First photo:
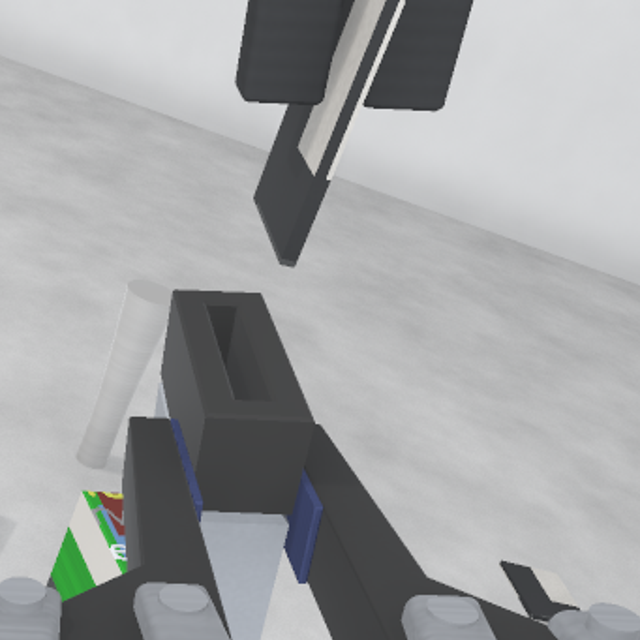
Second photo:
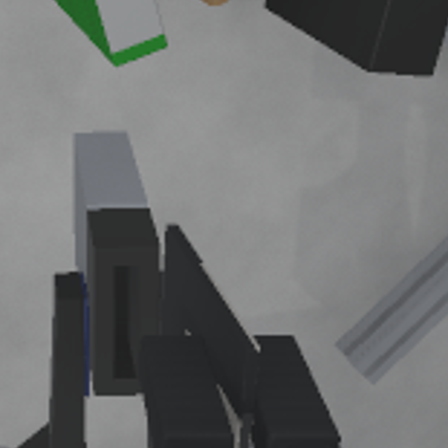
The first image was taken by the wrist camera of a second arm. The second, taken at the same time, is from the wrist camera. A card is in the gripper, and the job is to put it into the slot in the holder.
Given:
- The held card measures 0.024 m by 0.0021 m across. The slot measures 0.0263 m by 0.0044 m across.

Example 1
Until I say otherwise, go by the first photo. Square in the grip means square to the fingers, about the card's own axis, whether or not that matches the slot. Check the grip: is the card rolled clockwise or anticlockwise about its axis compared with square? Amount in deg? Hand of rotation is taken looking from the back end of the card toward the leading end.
0°

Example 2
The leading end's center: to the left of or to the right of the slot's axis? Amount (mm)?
Right, 1.6 mm

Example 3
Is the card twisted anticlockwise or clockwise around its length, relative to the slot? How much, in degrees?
Clockwise, 2°

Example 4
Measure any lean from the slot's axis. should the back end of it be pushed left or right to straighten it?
left

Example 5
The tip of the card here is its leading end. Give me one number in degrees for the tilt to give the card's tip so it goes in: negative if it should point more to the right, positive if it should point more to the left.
-10°

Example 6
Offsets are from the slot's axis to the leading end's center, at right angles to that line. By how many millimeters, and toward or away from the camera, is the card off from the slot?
17.5 mm away from the camera.

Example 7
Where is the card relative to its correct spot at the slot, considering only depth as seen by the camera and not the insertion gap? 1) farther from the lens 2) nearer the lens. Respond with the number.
1
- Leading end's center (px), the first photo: x=271, y=231
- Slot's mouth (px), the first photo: x=237, y=346
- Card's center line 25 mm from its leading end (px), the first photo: x=347, y=40
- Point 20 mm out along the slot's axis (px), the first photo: x=266, y=194
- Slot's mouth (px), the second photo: x=126, y=325
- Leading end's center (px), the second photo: x=167, y=281
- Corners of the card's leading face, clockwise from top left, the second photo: x=165, y=224, x=176, y=222, x=169, y=337, x=158, y=338
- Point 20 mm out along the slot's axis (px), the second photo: x=142, y=403
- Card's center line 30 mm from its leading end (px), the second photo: x=240, y=408
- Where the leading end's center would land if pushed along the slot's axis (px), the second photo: x=158, y=251
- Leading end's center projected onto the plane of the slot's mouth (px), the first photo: x=259, y=293
